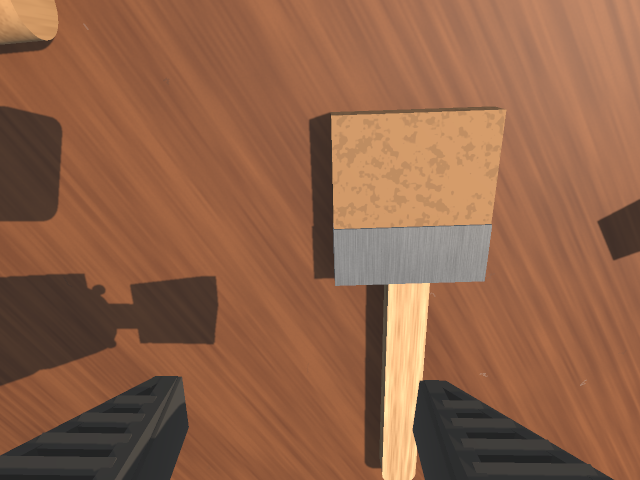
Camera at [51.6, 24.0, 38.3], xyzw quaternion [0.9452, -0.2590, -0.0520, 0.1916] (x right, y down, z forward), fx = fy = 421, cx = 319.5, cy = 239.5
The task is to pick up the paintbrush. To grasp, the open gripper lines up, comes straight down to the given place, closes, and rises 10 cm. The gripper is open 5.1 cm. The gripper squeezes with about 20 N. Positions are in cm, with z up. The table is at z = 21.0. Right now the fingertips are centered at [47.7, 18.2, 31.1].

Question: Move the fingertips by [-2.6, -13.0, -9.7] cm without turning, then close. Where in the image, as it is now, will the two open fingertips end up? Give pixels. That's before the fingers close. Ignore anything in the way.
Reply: [345, 447] and [437, 448]

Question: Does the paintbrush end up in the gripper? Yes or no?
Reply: Yes

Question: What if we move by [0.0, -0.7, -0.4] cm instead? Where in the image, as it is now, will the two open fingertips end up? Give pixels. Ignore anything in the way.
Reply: [209, 410] and [425, 413]

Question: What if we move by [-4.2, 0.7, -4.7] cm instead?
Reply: [112, 334] and [264, 337]

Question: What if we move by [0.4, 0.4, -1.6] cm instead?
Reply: [207, 338] and [410, 341]

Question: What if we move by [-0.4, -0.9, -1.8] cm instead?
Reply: [213, 379] and [401, 382]

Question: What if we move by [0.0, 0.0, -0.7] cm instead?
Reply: [194, 381] and [409, 384]

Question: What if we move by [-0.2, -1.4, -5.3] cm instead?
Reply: [249, 317] and [395, 320]

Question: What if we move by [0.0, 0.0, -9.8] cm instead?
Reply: [251, 235] and [368, 237]

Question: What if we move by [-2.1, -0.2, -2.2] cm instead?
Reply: [153, 378] and [335, 380]
